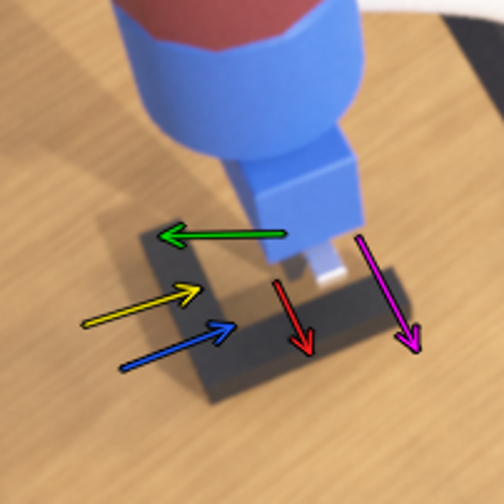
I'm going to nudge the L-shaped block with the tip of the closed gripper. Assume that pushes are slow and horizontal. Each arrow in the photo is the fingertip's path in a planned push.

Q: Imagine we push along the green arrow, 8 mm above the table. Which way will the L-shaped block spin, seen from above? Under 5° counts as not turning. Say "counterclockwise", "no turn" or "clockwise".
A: counterclockwise
